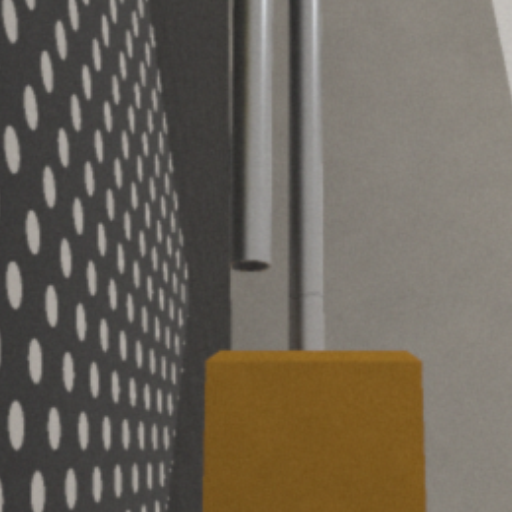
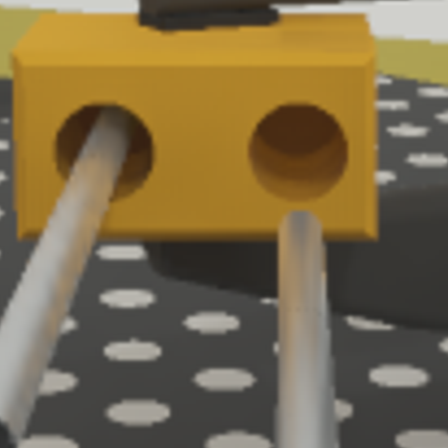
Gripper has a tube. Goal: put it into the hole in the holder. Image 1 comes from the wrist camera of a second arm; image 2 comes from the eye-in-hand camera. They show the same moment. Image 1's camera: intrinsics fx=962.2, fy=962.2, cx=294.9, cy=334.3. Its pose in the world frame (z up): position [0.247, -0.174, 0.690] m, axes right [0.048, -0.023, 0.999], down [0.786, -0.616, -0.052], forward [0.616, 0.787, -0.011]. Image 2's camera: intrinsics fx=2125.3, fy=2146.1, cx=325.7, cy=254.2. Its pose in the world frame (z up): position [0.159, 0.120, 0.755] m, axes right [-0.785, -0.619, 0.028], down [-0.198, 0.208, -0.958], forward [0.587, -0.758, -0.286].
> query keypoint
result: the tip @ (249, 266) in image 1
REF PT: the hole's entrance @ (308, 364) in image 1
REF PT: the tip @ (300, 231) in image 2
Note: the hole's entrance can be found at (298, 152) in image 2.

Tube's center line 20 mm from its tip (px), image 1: (251, 117)
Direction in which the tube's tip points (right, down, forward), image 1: [0.00, 0.98, -0.22]
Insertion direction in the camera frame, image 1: [0.00, 0.98, -0.22]
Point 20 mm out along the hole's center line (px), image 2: (299, 185)
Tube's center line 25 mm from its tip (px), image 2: (302, 283)
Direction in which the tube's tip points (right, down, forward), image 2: [-0.02, -0.24, 0.97]
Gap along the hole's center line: 12.4 mm
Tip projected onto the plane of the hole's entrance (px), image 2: (299, 208)
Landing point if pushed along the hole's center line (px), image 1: (248, 364)
